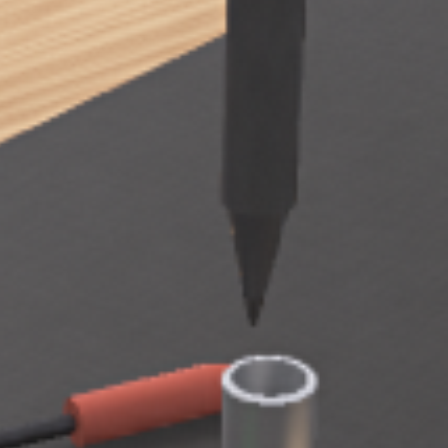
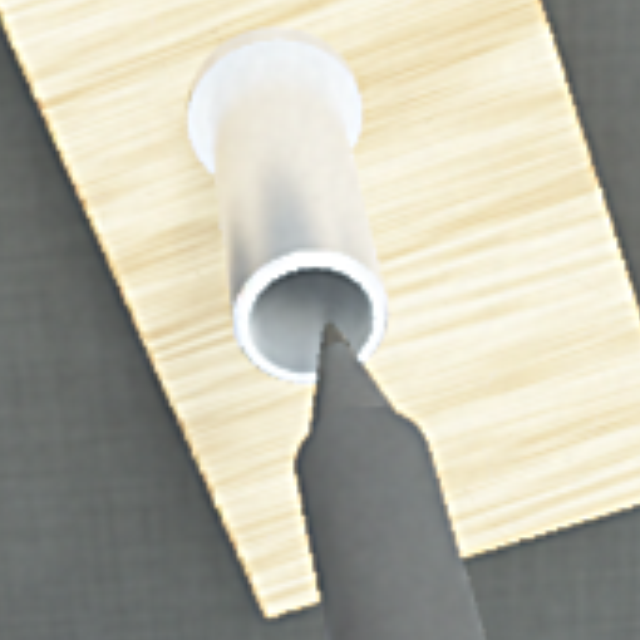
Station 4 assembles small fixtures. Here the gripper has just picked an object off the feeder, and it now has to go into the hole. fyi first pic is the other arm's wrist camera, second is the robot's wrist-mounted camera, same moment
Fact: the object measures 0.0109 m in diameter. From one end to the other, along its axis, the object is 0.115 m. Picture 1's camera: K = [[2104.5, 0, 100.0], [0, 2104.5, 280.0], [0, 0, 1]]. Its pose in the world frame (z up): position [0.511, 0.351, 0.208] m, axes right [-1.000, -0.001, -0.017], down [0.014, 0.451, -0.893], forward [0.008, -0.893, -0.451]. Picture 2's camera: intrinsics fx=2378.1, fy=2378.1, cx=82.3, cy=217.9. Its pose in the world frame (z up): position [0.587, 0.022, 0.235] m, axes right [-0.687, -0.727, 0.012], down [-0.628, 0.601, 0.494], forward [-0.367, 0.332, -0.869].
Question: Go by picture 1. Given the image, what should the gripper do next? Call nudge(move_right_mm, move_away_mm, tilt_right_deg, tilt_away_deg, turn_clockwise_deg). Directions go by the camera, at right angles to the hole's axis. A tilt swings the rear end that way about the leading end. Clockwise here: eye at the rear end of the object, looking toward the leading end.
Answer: nudge(2.5, -3.0, -1, -1, 0)
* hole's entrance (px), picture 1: (269, 377)
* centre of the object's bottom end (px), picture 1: (253, 324)
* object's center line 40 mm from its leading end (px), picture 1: (263, 65)
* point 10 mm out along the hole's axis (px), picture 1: (270, 317)
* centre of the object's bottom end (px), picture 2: (329, 327)
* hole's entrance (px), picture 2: (311, 321)
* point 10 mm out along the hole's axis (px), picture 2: (322, 383)
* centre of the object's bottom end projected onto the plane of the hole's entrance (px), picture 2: (321, 284)
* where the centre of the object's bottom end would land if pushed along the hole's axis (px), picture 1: (252, 367)
